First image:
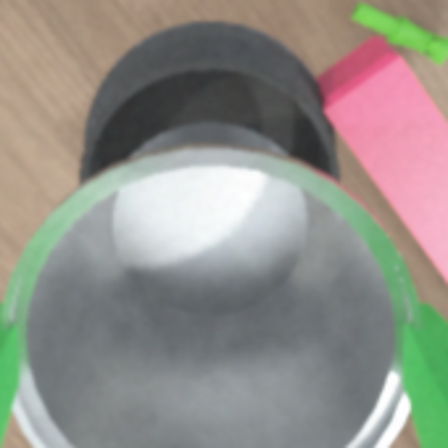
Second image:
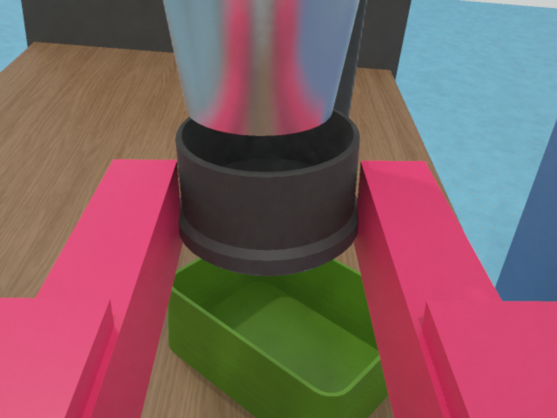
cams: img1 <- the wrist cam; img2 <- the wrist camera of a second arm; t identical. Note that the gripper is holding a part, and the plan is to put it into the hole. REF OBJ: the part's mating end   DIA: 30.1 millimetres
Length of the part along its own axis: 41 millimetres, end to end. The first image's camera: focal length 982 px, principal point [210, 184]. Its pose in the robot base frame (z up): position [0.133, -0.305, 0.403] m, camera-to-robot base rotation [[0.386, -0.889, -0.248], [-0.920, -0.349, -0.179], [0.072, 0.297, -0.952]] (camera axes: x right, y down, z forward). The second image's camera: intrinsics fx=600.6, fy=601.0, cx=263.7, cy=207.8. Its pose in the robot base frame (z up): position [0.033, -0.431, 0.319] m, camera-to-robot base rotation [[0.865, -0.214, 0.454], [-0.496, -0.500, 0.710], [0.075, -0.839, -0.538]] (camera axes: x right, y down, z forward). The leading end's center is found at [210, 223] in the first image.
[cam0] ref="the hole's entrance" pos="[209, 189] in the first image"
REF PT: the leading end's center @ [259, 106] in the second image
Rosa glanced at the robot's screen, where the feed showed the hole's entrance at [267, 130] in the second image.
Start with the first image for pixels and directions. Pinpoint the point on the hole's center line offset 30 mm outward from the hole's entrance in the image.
[209, 274]
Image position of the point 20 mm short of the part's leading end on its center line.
[210, 276]
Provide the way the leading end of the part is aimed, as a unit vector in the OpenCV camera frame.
[0.00, -0.30, 0.96]
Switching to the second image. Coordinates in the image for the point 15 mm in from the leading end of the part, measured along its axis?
[260, 33]
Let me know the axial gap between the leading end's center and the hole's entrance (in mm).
7
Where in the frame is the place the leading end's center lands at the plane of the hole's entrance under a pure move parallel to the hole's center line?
[259, 135]
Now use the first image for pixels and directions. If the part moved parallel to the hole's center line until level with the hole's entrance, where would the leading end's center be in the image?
[210, 207]
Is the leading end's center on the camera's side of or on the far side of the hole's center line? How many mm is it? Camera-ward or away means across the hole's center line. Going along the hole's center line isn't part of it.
3 mm to the far side
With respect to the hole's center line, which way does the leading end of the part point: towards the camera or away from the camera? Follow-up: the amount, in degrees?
2.7 degrees away
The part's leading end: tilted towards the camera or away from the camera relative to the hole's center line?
away
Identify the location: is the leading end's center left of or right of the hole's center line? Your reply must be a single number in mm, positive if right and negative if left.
0
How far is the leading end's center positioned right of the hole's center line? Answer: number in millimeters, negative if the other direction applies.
0
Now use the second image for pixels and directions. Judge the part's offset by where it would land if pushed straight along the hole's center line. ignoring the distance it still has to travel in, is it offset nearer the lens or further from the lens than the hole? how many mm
nearer the lens, 2 mm
